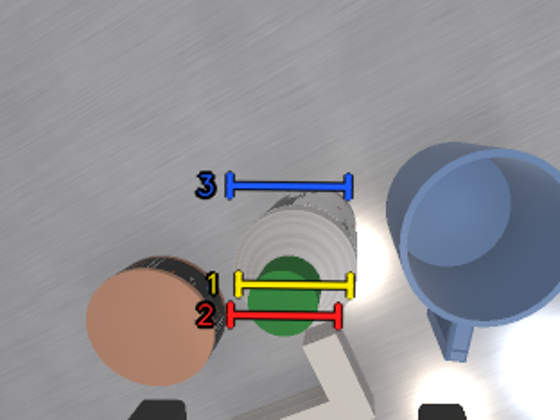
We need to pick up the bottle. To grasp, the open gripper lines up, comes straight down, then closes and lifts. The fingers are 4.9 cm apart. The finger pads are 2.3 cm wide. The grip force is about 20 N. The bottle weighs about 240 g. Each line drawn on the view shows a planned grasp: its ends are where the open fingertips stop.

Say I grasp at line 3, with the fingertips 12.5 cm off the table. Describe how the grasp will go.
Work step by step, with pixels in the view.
Open fingertips: (229, 185) and (348, 186)
Way in: clear.
Between the pads: nothing. They close 1.8 cm to the side of it.
Answer: The fingers miss it, and close on air.
